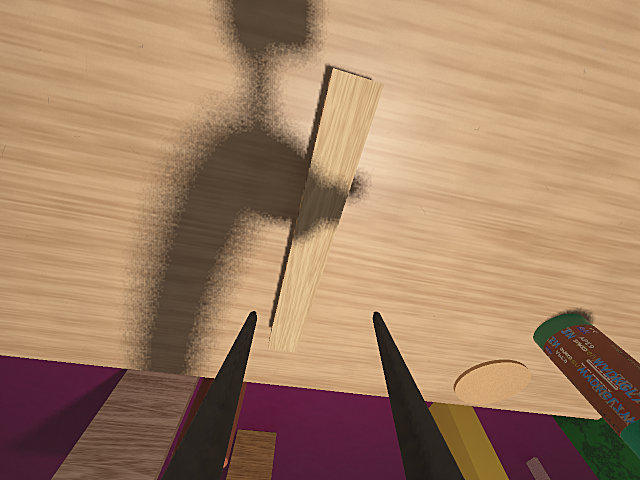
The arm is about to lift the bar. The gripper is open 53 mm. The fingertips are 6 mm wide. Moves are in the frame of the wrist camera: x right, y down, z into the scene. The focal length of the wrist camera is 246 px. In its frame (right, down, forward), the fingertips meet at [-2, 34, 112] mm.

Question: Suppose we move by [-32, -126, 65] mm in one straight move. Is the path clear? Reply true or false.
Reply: false

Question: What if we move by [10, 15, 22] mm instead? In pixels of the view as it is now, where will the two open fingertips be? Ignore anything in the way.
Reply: [284, 330] and [381, 330]

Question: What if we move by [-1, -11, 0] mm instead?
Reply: [255, 290] and [371, 290]
